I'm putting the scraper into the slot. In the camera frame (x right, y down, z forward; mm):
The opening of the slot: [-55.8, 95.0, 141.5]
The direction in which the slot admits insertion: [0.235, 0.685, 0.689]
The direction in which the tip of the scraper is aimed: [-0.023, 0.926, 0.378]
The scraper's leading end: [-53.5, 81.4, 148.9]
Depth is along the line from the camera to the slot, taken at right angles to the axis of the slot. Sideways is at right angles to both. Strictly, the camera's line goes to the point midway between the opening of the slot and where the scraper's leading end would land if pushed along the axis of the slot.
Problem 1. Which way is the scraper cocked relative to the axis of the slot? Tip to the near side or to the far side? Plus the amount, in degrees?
far side, 4 degrees
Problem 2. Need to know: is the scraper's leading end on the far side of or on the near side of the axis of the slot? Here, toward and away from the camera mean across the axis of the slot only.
far side
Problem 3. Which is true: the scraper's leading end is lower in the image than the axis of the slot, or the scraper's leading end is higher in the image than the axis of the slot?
higher
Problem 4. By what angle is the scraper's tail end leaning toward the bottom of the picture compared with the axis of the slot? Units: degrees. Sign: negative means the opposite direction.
-27
